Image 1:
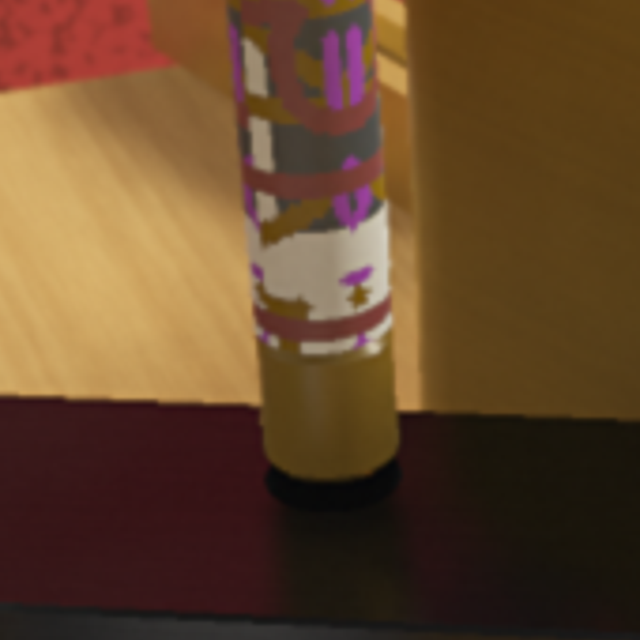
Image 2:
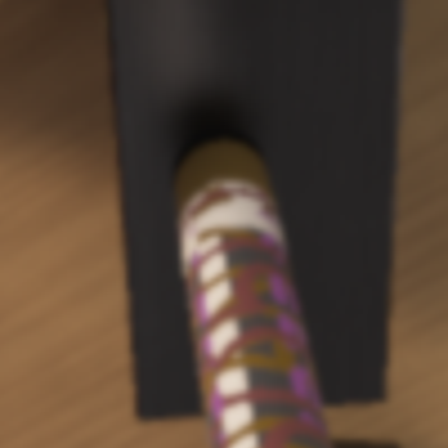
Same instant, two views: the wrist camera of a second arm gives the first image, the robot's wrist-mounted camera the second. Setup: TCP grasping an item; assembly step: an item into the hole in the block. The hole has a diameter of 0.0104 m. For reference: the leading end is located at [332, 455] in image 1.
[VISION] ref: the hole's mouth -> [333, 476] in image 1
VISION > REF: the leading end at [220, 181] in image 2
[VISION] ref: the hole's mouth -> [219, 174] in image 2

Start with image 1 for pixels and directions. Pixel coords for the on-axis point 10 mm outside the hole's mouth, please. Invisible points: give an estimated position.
[325, 358]

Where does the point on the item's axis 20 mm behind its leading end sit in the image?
[314, 208]

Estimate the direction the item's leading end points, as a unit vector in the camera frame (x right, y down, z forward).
[0.03, 0.81, 0.59]

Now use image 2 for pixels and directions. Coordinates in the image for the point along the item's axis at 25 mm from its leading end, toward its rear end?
[241, 295]

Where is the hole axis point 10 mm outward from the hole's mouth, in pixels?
[227, 215]

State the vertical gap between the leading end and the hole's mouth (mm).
2

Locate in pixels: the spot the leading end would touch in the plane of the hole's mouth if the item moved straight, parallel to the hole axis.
[219, 174]

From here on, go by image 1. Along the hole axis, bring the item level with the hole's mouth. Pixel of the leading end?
[333, 476]

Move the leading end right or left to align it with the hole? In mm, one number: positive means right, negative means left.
0

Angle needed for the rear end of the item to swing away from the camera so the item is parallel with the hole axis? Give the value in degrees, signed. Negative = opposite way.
-0.2
